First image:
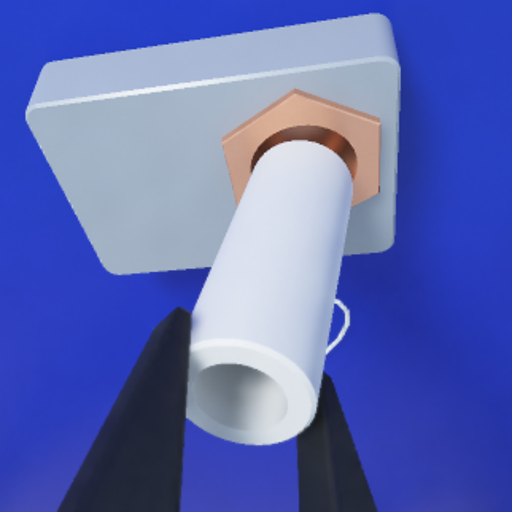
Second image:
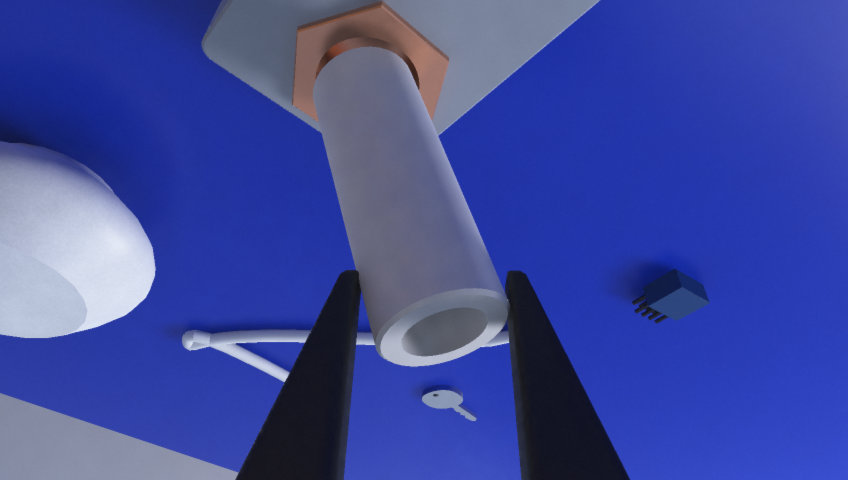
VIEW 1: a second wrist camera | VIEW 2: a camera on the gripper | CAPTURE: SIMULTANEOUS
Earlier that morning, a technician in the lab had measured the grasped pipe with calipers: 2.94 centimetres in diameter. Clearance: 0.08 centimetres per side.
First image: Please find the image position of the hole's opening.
[303, 169]
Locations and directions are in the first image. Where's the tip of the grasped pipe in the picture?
[301, 188]
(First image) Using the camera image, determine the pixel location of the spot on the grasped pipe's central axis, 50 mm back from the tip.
[269, 296]
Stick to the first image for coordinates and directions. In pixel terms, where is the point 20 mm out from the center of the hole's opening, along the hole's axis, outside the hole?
[305, 218]
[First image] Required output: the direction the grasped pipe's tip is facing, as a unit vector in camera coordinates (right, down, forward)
[0.23, -0.64, 0.74]
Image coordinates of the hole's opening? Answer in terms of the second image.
[367, 84]
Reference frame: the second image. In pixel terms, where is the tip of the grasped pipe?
[363, 91]
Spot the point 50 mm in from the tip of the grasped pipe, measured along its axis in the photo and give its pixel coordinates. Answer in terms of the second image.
[407, 220]
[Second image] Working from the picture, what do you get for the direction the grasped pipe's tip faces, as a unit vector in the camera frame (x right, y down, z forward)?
[-0.26, -0.77, 0.58]
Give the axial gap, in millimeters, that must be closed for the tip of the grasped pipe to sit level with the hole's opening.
6.1 mm
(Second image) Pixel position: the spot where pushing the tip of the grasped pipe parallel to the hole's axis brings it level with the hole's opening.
[365, 79]
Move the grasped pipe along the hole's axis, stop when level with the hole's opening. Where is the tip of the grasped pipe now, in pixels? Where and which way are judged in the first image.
[300, 174]
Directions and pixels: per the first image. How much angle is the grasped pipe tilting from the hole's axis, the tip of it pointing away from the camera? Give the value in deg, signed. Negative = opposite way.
+14
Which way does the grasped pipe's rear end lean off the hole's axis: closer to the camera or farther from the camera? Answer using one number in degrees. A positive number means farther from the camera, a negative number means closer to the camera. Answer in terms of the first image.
-14
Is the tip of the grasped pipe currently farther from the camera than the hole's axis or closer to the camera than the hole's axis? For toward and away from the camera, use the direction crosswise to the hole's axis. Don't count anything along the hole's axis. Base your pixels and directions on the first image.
farther
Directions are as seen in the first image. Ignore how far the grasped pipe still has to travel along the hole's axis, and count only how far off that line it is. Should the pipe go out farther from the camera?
No
